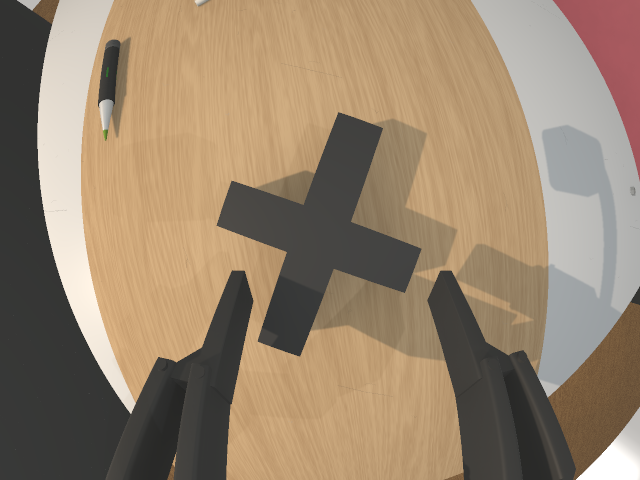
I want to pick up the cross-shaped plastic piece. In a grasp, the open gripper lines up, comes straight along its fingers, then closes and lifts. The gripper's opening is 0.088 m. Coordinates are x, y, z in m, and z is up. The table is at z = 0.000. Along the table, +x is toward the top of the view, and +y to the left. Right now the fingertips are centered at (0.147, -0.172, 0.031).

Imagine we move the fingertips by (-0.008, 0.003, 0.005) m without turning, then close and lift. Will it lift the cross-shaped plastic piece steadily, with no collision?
Yes.

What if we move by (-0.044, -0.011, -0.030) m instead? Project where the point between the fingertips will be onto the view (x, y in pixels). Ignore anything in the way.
(355, 345)
